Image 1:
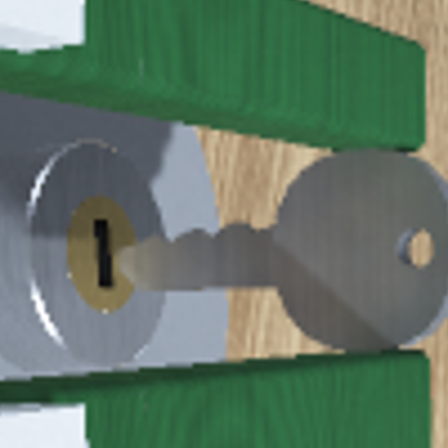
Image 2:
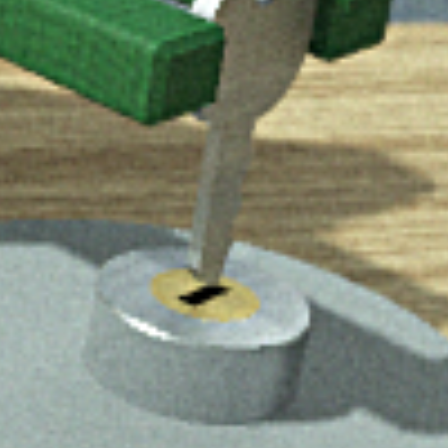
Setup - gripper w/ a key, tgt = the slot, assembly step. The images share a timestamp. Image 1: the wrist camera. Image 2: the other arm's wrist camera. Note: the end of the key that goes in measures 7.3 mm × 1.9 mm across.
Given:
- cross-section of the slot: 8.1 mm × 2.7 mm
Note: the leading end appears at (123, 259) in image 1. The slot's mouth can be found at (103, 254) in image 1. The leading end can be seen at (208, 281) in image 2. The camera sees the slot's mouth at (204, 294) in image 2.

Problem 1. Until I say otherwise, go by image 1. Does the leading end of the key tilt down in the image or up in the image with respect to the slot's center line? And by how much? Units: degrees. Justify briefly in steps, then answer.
Leading end at (123, 259)
30 mm back along its center line: (356, 250)
If it were straight, that would be at (354, 232)
The difference has a component of 18.8 px down in the image
At about 9.75 px/mm, that's 18.8 / 9.75 = 1.9 mm
Its back end leans asin(1.9 / 30) = 4° that way, so its leading end points up in the image
So: Up, 4 degrees

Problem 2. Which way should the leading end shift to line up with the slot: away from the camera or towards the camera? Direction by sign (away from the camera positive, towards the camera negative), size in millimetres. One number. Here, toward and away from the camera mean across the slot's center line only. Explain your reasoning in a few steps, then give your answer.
Image 1: leading end at (123, 259), slot at (103, 254)
Image 2: leading end at (208, 281), slot at (204, 294)
Let g be the gap along the axis, d the offset away from image 1's camera, and s the offset downward in image 1
s ≈ 0.9 mm
In image 1 it looks 2.2 mm out along the axis: 0.79 g + 0.62 d = 2.2
In image 2 it looks 1.7 mm out along the axis: 0.91 g - 0.2 d - 0.38 s = 1.7
Solving: g = 2.4 mm, d = 0.5 mm
So: -0.5
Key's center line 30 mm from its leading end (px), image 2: (247, 47)
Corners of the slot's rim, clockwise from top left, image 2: (175, 299), (214, 282), (232, 290), (193, 308)
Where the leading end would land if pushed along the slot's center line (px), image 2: (204, 298)
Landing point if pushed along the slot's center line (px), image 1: (107, 261)

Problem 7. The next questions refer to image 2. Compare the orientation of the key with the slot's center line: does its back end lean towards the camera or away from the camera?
Towards
